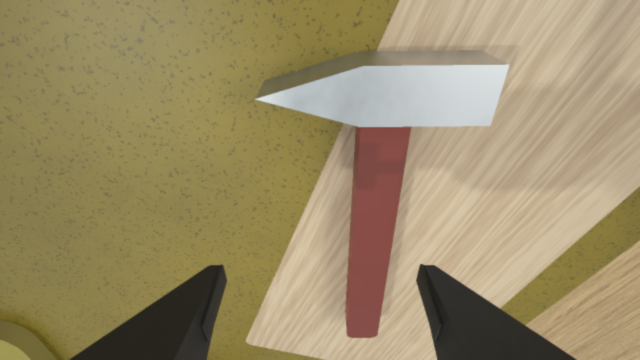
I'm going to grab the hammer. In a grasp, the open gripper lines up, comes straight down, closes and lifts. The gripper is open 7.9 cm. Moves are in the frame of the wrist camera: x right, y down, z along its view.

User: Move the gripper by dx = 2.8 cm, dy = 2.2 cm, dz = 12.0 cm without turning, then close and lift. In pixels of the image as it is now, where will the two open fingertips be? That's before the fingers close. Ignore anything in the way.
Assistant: [306, 256] and [406, 255]

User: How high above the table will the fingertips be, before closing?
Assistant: 1.0 cm

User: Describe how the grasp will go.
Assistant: It swings in the fingers, since they grip too far from its center of mass.

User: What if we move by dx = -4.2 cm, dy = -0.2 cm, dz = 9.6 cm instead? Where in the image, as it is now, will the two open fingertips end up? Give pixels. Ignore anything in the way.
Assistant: [206, 230] and [317, 230]

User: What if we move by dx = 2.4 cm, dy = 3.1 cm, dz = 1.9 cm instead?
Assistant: [287, 326] and [455, 326]

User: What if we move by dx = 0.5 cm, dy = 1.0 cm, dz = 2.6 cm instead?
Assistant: [250, 278] and [410, 277]
